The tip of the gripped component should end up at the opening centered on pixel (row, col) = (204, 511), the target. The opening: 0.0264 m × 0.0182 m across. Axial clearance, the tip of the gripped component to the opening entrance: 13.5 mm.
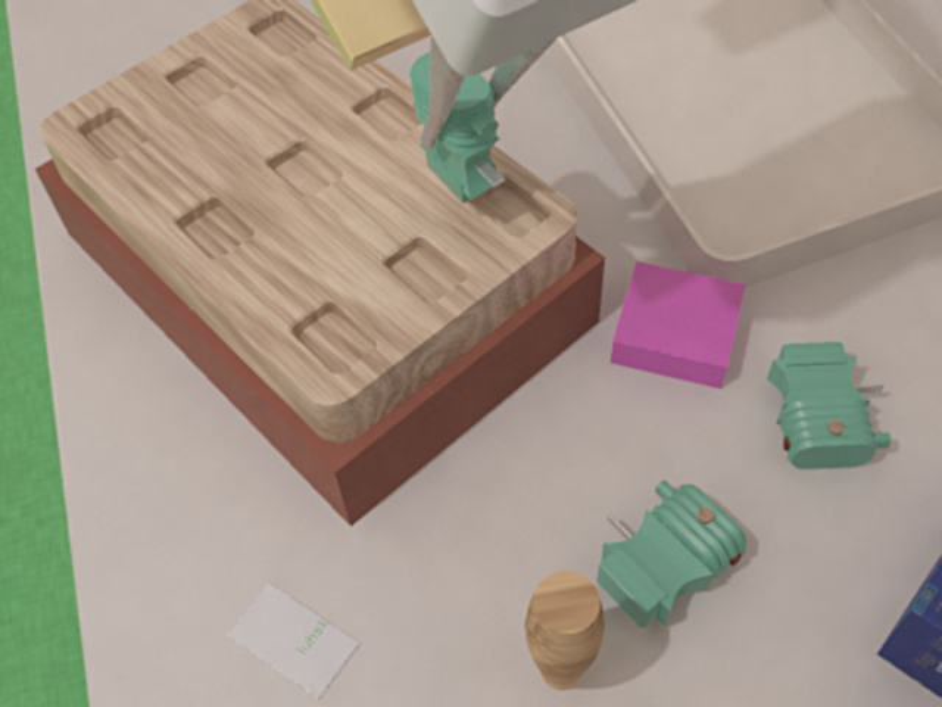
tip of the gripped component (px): (462, 175)
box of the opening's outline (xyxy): [468, 172, 555, 237]
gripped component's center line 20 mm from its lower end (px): (457, 135)
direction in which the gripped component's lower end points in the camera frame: [0.07, 0.54, 0.84]
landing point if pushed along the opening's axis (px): (463, 202)
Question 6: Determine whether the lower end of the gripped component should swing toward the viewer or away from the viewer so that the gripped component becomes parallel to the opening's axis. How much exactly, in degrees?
2° toward
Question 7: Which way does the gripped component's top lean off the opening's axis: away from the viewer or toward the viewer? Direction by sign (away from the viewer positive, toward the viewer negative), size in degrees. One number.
-2
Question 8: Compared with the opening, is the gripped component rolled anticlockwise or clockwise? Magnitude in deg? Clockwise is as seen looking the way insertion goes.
8° clockwise
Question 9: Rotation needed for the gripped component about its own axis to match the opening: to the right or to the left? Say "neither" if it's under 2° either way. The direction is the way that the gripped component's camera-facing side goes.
right
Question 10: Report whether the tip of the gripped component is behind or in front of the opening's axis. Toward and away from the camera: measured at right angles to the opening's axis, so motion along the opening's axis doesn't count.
behind
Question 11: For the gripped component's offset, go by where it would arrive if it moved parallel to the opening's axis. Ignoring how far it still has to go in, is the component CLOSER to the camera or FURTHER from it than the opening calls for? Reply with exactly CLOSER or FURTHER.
FURTHER
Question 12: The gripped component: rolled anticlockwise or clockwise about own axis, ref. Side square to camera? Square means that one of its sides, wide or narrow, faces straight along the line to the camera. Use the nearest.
anticlockwise
